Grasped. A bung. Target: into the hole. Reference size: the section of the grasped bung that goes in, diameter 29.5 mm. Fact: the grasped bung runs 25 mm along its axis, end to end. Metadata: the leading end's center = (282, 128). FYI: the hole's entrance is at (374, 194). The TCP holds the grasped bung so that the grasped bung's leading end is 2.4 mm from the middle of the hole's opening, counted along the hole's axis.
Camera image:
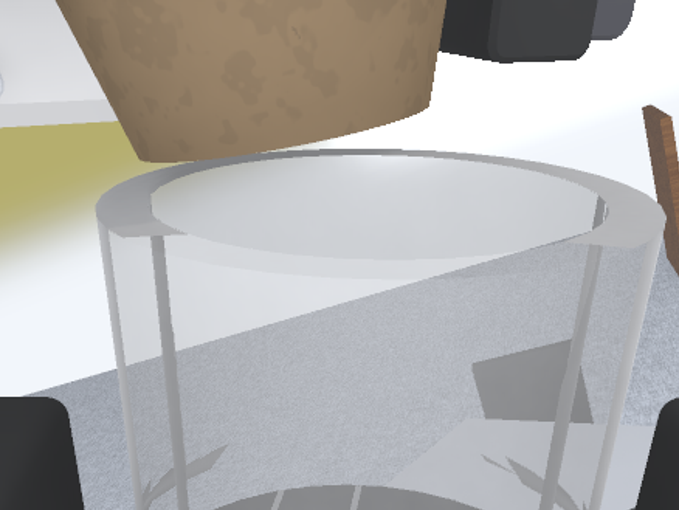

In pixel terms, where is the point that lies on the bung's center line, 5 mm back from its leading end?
(270, 59)
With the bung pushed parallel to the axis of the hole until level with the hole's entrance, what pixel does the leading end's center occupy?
(282, 160)
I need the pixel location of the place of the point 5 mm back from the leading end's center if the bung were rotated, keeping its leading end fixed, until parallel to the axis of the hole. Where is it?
(281, 58)
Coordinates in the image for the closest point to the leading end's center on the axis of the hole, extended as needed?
(375, 157)
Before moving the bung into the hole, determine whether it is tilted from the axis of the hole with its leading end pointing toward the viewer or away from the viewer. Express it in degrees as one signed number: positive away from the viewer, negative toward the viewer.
-1
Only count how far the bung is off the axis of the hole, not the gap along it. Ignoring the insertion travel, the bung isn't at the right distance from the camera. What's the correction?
Bring it closer to the camera.
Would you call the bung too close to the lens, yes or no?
No
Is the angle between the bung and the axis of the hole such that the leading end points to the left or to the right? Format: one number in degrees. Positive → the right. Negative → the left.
9
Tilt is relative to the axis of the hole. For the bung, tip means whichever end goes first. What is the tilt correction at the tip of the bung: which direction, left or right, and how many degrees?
Left, 9°
